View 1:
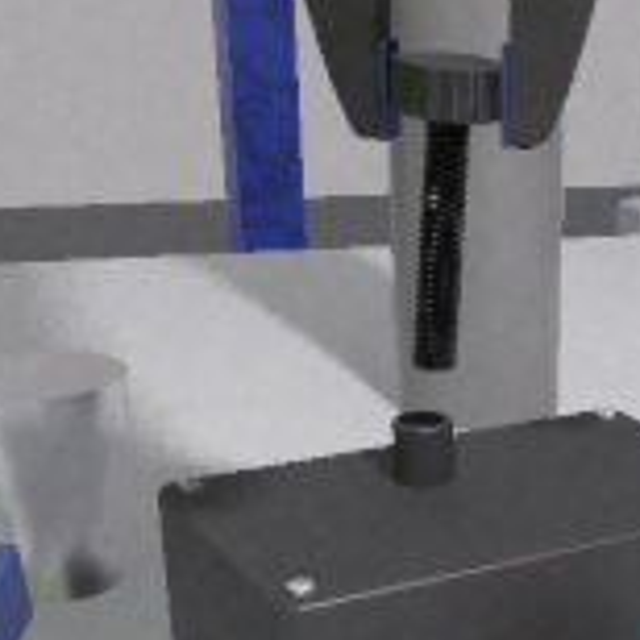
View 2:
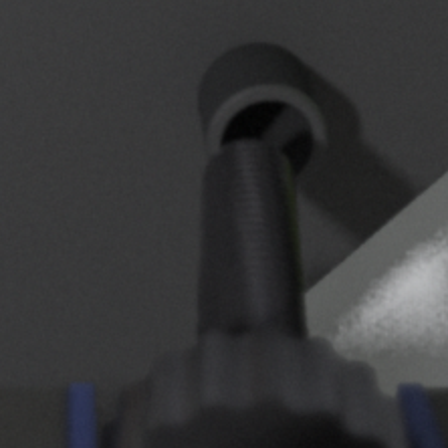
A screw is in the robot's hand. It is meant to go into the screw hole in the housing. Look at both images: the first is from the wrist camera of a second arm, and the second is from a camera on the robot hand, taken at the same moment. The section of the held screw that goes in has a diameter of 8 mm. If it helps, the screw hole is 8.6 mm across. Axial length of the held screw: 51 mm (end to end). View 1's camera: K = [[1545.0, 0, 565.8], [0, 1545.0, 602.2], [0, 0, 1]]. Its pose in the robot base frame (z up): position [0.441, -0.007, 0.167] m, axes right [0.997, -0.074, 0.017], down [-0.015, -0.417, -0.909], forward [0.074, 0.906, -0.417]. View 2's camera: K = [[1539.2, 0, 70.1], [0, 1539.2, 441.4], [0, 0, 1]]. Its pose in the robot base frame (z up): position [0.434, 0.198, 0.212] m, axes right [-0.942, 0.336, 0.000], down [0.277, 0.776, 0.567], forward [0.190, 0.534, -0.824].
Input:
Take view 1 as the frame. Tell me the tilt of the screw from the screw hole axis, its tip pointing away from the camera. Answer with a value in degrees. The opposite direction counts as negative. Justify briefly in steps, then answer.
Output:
If it were straight, the screw would be seen about 74° from end-on
It's seen about 71° from end-on
Its back end leans 74 - 71 = 3° closer to the camera, so its tip points farther from the camera
So: +3

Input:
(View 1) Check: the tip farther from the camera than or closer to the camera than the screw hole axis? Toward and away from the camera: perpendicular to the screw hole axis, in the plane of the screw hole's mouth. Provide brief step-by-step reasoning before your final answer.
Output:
View 1: tip at [433, 365], screw hole at [422, 419]
View 2: tip at [248, 180], screw hole at [266, 144]
Let g be the gap along the axis, d the offset away from view 1's camera, and s the offset to the right in view 1
s ≈ 2.2 mm
In view 1 it looks 9.2 mm out along the axis: 0.95 g + 0.31 d = 9.2
In view 2 it looks 2.5 mm out along the axis: 0.42 g + 0.91 d + 0.05 s = 2.5
Solving: g = 10.4 mm, d = -2.2 mm
So: closer

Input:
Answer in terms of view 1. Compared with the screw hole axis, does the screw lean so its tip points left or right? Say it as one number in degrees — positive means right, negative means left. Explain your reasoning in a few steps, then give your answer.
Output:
Tip at [433, 365]
50 mm back along its center line: [451, 67]
If it were straight, that would be at [428, 64]
The difference has a component of 22.9 px right
At about 6.25 px/mm, that's 22.9 / 6.25 = 3.7 mm
Its back end leans asin(3.7 / 50) = 4° that way, so its tip points left
So: -4
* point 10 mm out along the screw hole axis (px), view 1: [421, 364]
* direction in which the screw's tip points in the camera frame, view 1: [-0.09, 0.89, 0.45]
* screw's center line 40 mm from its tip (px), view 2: [254, 437]
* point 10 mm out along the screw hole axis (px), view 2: [279, 191]
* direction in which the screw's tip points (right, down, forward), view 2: [0.09, -0.55, 0.83]
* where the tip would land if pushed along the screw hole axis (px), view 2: [237, 131]
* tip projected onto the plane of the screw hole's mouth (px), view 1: [434, 423]
